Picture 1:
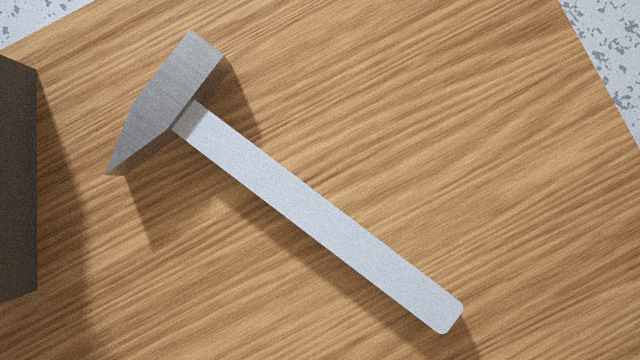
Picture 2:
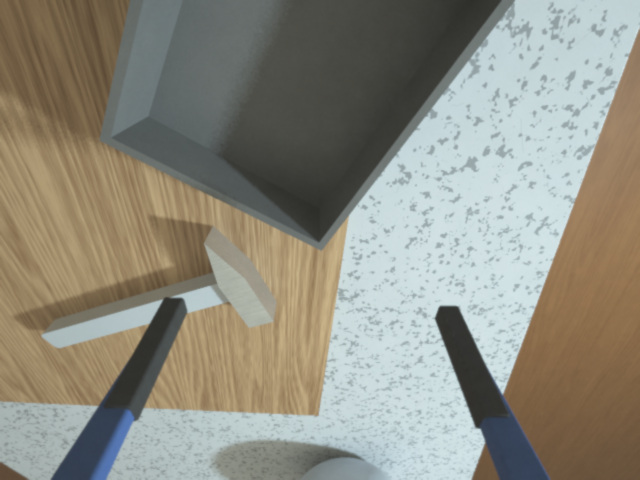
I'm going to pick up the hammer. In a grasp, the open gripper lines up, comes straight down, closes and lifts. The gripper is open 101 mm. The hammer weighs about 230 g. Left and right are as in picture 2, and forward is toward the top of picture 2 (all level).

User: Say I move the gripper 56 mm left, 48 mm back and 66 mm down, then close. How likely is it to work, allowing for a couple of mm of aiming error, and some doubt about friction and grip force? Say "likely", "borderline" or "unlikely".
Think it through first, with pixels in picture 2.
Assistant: Open fingertips: (154, 282) and (307, 287)
Their height above the table: 24 mm
Way in: clear.
Between the pads: nothing. They close 3 mm short of it.
Answer: unlikely

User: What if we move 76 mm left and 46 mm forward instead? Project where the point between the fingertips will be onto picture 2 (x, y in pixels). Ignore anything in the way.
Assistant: (74, 207)

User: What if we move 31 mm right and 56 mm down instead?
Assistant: (372, 231)

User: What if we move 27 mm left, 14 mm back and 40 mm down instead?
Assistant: (263, 270)

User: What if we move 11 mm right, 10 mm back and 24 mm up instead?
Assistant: (341, 376)

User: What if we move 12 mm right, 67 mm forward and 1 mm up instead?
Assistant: (352, 144)

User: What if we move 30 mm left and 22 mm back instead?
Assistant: (246, 342)

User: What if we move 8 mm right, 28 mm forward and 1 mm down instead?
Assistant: (332, 251)

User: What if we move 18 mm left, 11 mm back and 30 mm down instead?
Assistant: (277, 280)
